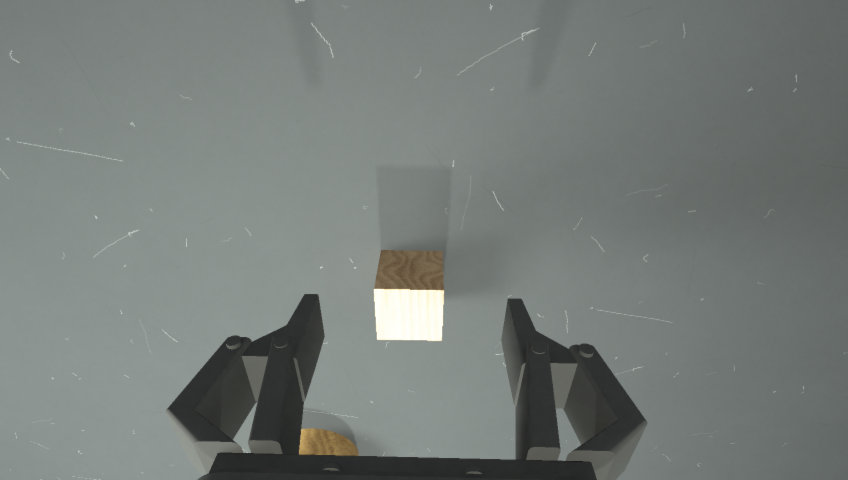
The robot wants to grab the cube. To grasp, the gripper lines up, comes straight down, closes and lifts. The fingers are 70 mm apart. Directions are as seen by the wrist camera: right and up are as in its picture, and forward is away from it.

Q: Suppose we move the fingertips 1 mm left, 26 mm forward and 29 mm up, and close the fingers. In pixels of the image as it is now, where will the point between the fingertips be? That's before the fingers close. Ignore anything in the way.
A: [411, 241]

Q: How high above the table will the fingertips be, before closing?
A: 17 mm

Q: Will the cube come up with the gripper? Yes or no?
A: No

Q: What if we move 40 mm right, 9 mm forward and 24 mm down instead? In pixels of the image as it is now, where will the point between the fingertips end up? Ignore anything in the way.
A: [512, 373]

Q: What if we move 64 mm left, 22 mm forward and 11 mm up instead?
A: [266, 283]

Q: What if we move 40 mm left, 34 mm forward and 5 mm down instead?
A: [329, 315]

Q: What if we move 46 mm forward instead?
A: [415, 301]

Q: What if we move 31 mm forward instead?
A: [414, 305]

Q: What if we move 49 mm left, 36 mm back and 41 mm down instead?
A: [245, 478]

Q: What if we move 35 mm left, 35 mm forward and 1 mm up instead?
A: [340, 301]
